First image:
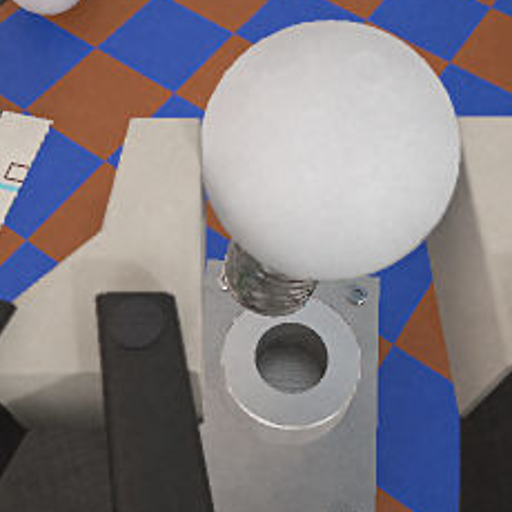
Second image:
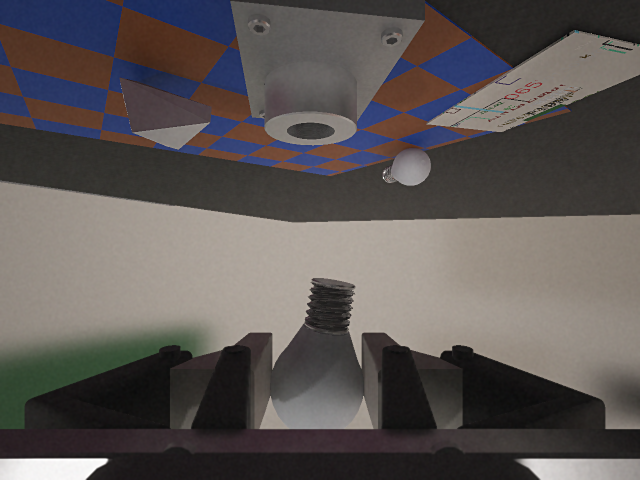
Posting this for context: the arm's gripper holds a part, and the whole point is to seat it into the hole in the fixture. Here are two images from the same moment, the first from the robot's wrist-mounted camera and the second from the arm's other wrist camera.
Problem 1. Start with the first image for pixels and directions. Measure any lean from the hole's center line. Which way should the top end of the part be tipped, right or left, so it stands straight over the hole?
It should be tipped left.
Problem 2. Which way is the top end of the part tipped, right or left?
It's tipped right.
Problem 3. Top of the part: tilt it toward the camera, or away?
Toward
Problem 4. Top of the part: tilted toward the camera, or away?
Away
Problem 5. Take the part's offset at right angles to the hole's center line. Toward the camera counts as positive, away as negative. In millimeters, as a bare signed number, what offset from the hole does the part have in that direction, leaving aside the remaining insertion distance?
5.1
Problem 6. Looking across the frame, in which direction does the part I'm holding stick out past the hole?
To the left.
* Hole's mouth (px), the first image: (291, 357)
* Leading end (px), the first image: (268, 274)
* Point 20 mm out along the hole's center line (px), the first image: (299, 319)
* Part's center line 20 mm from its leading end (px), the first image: (303, 203)
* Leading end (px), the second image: (333, 281)
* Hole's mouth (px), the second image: (310, 131)
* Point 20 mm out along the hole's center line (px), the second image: (310, 195)
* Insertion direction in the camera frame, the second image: [0.00, -1.00, 0.01]
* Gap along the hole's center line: 46.6 mm
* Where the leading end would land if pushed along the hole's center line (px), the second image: (333, 127)
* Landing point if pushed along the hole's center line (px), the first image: (257, 376)
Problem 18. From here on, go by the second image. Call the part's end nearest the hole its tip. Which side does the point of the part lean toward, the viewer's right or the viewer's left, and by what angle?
The viewer's right, 9°
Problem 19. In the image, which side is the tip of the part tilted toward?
Right
